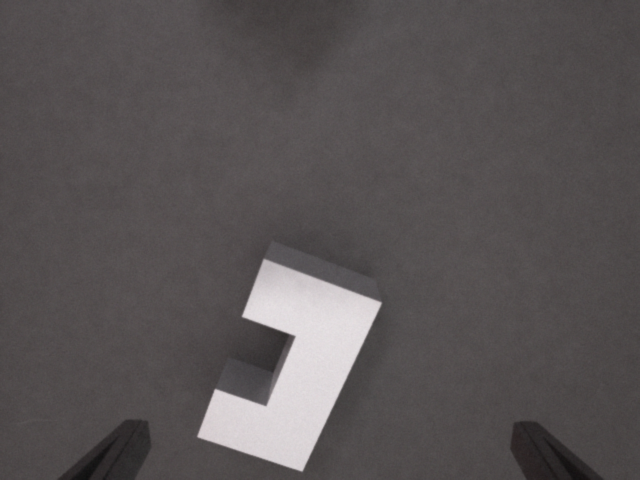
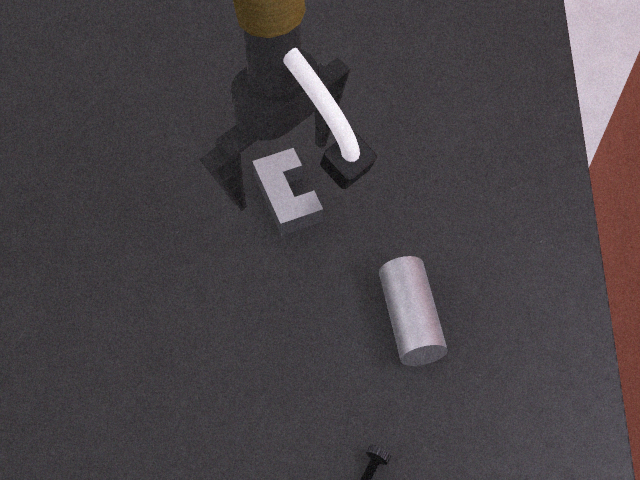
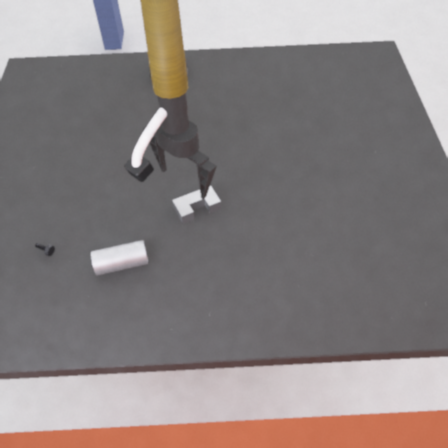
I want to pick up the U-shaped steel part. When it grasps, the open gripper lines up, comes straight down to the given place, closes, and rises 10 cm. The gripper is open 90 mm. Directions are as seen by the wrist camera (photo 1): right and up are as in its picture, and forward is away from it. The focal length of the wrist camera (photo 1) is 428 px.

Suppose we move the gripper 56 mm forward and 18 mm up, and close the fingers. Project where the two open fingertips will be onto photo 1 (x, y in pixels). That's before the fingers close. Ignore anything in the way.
[207, 320] and [444, 320]

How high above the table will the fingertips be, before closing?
7 mm

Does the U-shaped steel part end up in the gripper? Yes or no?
Yes

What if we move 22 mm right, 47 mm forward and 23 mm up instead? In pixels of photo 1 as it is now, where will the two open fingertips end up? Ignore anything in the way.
[264, 311] and [515, 311]

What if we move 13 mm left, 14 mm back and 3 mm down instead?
[66, 475] and [481, 479]
